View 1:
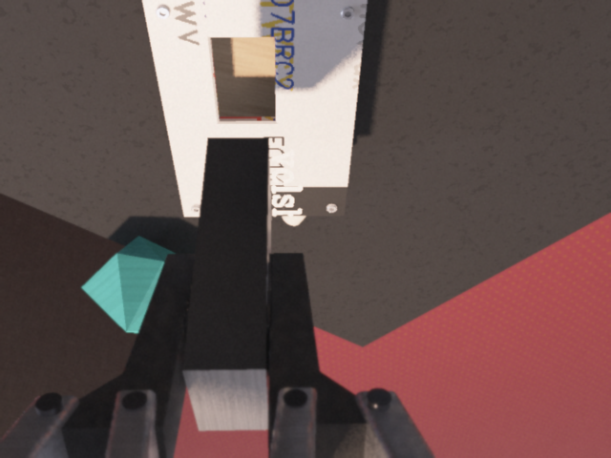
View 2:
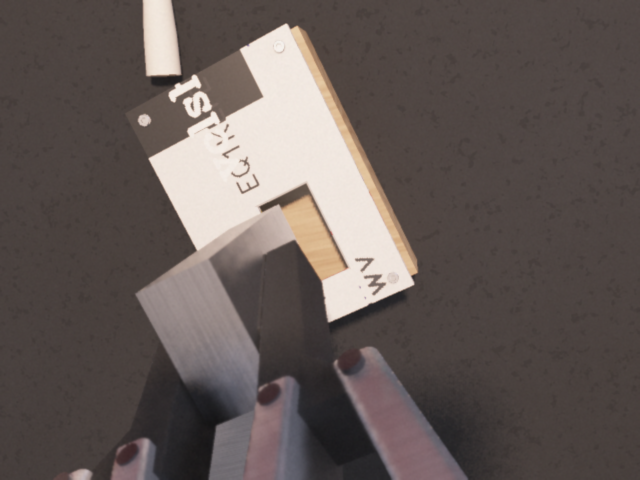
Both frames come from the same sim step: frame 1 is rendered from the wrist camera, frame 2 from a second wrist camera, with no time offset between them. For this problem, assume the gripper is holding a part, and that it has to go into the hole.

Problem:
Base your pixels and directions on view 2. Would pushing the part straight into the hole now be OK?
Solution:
Yes. It's lined up and straight, so slide it straight in.
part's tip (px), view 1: (241, 177)
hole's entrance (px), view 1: (245, 83)
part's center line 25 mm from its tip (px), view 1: (237, 244)
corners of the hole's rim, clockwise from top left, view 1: (209, 38), (274, 38), (276, 122), (218, 122)
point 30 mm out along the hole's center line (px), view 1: (241, 145)
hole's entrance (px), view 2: (303, 238)
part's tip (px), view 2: (277, 263)
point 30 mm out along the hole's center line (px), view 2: (287, 256)
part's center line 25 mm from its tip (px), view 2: (259, 285)
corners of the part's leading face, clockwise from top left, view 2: (229, 228), (278, 204), (326, 297), (276, 319)
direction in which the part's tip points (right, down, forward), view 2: [0.13, -0.20, 0.97]
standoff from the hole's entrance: 42 mm
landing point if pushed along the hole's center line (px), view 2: (300, 236)
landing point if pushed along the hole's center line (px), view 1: (246, 85)
